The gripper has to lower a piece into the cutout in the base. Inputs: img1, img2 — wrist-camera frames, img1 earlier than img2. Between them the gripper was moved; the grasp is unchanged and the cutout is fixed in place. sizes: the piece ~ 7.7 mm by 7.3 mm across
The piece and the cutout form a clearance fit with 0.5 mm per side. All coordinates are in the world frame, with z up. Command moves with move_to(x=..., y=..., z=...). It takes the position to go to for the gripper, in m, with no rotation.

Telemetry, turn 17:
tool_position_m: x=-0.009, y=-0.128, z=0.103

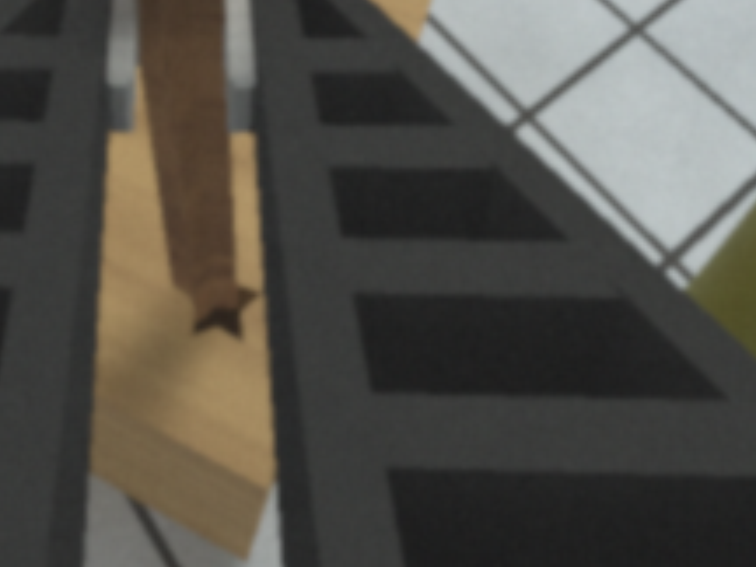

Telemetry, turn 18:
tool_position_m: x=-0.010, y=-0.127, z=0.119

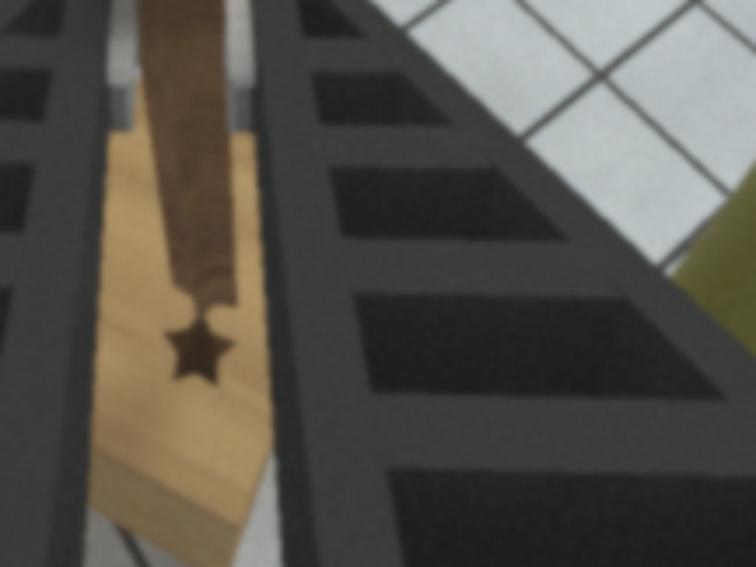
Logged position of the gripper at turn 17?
x=-0.009, y=-0.128, z=0.103
